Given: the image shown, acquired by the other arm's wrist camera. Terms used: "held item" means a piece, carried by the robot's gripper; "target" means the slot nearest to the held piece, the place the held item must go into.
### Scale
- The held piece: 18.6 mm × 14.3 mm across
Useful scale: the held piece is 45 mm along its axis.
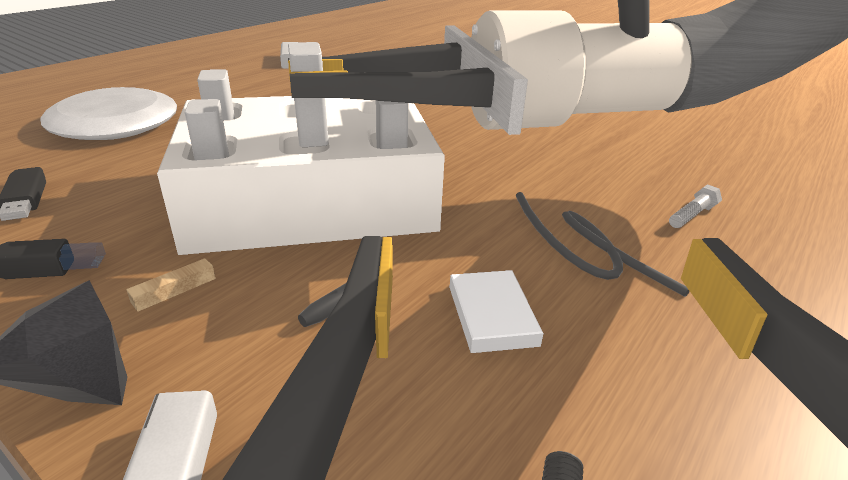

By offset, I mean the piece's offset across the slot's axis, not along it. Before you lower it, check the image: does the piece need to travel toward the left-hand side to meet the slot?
Yes

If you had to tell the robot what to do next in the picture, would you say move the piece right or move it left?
I'd say move it left.

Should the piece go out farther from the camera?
Yes

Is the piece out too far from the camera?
No
